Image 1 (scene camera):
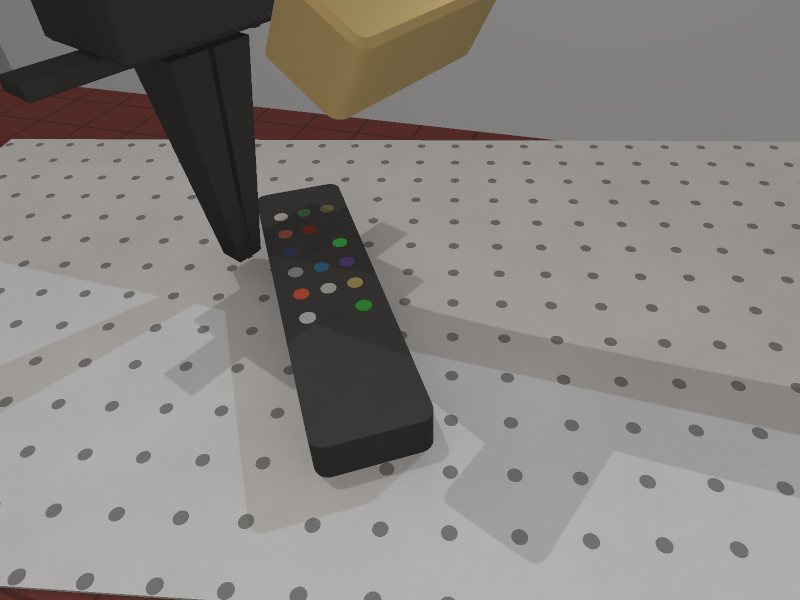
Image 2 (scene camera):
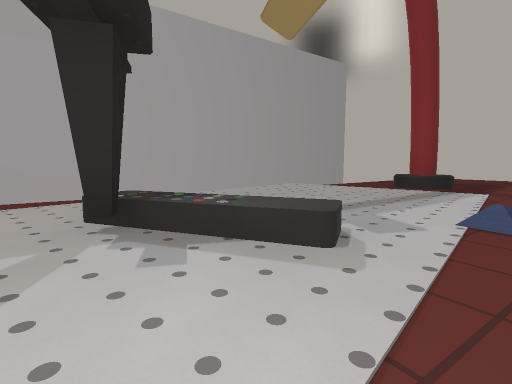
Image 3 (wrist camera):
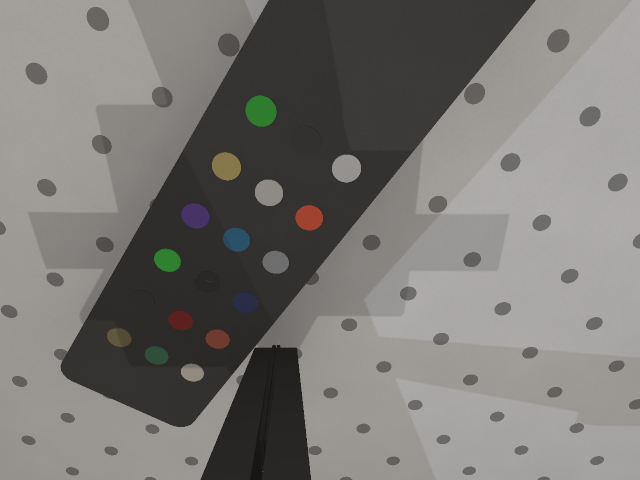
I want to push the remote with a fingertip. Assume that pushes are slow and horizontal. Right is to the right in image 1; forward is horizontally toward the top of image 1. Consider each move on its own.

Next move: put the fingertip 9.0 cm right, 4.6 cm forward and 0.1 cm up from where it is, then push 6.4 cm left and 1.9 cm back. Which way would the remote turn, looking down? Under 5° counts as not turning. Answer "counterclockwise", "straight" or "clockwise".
counterclockwise

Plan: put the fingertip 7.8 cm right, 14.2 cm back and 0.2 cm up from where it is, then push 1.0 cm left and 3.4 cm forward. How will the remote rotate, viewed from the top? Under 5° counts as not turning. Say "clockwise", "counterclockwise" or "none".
none

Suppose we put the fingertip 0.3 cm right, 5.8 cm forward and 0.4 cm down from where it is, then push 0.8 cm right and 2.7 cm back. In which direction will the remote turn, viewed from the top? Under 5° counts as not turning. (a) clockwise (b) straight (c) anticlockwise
b

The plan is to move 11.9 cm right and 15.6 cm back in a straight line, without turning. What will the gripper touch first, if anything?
The remote

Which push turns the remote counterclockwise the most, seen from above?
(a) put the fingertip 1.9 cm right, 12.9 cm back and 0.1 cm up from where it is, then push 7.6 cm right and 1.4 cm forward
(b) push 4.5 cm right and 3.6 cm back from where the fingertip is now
(a)

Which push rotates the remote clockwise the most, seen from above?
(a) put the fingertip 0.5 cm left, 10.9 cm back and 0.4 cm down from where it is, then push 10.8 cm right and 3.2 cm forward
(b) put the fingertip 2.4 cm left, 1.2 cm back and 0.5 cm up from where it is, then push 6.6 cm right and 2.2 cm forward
(b)
